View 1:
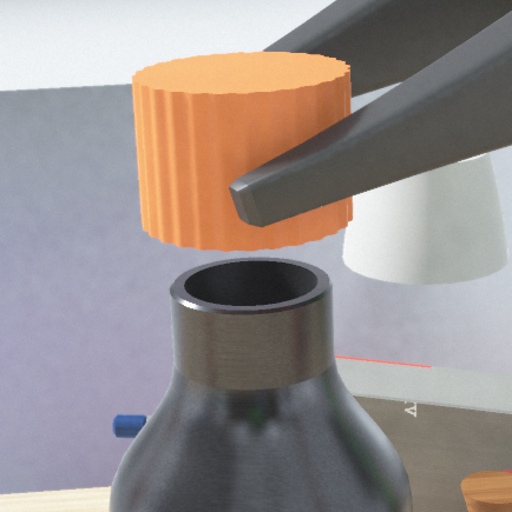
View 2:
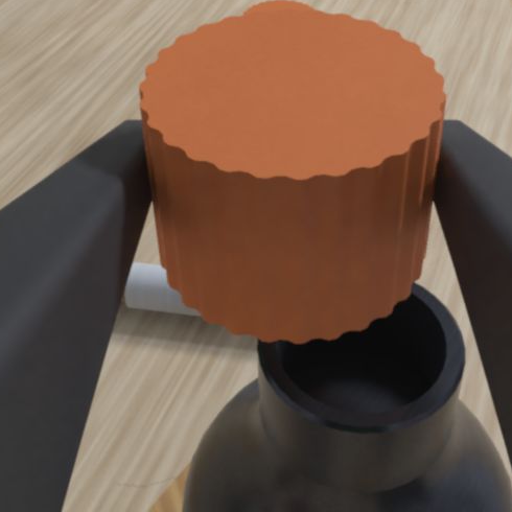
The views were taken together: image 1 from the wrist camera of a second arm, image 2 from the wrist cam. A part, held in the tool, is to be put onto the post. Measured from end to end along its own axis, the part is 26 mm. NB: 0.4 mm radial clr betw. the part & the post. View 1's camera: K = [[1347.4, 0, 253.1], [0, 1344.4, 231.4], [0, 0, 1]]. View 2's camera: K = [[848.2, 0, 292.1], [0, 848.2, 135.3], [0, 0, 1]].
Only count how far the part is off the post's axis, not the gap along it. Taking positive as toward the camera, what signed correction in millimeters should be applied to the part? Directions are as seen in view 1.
-10.9 mm
